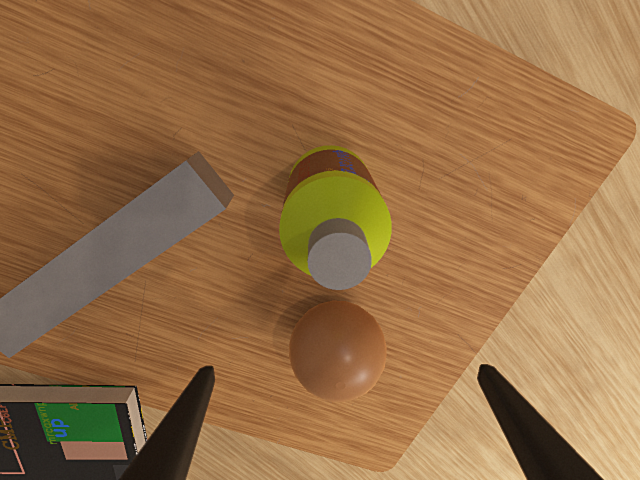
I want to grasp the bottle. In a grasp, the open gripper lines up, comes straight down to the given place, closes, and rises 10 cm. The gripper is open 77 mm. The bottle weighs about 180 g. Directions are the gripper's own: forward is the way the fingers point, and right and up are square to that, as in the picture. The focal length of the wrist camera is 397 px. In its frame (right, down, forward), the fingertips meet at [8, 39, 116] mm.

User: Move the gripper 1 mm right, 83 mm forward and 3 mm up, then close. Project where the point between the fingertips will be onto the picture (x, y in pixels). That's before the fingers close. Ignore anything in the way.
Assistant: [336, 244]

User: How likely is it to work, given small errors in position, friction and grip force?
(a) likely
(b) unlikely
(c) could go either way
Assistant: a

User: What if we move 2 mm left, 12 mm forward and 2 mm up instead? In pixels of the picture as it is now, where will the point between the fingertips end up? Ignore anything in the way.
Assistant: [338, 340]

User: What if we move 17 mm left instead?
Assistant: [289, 373]

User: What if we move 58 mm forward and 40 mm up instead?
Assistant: [338, 184]

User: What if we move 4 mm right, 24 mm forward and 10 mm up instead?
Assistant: [355, 298]

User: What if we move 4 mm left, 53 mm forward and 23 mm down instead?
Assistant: [327, 326]

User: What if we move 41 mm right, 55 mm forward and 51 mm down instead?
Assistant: [420, 373]

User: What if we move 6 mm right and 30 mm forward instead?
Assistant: [357, 313]

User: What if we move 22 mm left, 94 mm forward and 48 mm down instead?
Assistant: [291, 319]
